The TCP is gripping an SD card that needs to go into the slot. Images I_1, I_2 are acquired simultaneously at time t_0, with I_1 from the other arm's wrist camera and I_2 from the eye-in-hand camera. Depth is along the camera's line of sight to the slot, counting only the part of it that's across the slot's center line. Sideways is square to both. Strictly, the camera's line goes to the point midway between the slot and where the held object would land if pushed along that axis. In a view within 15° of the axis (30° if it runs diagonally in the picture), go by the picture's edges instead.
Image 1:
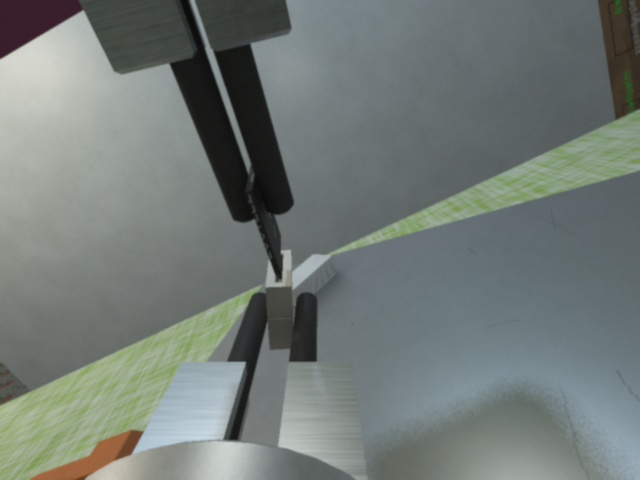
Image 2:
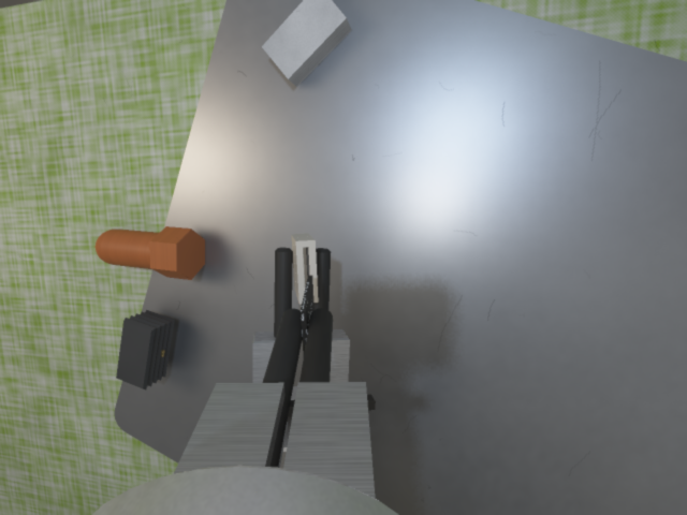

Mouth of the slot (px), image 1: x=279, y=266
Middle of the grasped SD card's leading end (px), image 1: x=278, y=254
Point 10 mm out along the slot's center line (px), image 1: x=278, y=244
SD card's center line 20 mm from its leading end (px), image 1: x=262, y=207
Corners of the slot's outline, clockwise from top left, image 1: x=277, y=253, x=283, y=253, x=282, y=281, x=275, y=282
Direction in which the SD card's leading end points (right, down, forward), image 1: [0.20, 0.80, 0.56]
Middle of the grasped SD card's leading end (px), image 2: x=311, y=298
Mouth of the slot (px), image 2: x=307, y=272
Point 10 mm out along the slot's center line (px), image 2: x=309, y=277
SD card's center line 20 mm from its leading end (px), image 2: x=307, y=320
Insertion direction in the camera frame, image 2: [-0.21, -0.18, 0.96]
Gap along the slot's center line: 10.3 mm
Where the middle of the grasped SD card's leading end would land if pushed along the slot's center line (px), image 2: x=308, y=292
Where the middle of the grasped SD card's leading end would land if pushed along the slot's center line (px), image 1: x=279, y=279
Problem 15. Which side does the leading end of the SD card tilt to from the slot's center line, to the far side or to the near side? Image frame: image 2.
Near side
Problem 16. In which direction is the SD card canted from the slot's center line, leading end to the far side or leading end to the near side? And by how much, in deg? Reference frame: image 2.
5° to the near side
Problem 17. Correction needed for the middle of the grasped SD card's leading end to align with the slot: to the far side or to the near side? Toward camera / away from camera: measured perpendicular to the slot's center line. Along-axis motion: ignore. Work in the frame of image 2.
Near side
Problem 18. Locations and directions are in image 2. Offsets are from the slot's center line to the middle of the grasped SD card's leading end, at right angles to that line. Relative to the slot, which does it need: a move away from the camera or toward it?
toward
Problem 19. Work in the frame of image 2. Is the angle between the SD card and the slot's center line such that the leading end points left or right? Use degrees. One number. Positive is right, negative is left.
16
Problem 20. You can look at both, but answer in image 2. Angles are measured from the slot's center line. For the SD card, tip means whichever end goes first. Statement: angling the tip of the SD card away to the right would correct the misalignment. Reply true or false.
false
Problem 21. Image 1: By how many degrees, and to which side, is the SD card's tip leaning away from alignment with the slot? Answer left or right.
13 degrees, right
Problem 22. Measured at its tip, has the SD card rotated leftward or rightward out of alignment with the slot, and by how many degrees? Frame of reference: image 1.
Rightward, 13°
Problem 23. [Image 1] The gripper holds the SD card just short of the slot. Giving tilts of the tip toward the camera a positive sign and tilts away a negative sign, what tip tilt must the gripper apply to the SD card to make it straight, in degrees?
+10°
